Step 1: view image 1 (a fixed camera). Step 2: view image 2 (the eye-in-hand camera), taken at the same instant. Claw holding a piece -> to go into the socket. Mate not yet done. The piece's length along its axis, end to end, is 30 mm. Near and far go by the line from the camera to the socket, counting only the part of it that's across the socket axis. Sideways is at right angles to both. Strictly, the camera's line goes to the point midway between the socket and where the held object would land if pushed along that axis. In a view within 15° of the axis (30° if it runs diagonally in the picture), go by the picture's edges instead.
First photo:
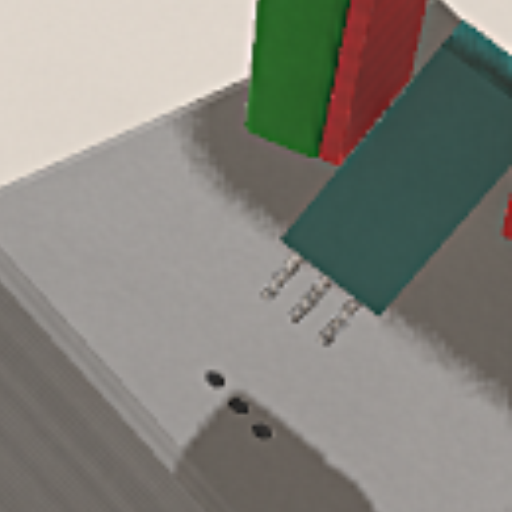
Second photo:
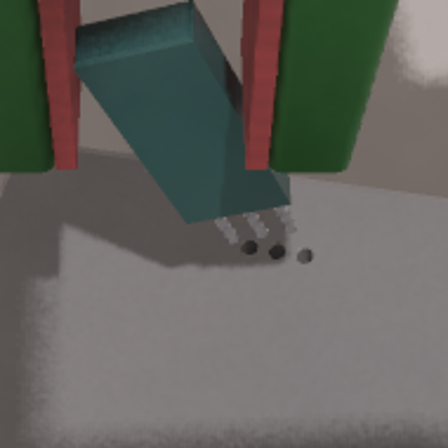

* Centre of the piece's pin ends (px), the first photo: (294, 318)
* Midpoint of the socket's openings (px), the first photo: (239, 404)
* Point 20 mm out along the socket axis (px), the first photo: (350, 234)
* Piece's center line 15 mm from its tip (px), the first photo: (397, 197)
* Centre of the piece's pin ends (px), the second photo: (262, 233)
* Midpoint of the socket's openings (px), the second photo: (276, 250)
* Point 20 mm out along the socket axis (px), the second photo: (225, 129)
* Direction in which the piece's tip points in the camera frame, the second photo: [0.35, 0.55, 0.76]
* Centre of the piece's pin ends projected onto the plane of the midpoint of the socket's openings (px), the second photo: (281, 276)
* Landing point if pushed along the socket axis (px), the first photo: (252, 383)

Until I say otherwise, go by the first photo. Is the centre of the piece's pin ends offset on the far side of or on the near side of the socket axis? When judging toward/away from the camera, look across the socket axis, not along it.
Far side

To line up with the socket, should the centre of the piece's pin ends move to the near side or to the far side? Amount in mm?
2.6 mm to the near side

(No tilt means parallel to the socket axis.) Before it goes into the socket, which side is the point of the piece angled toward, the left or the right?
It's angled toward the left.

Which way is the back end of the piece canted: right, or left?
It's canted right.

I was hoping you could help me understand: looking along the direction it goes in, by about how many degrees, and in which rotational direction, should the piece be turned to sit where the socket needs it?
18.2° clockwise

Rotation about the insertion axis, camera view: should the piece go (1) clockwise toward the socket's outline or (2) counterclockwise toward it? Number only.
1
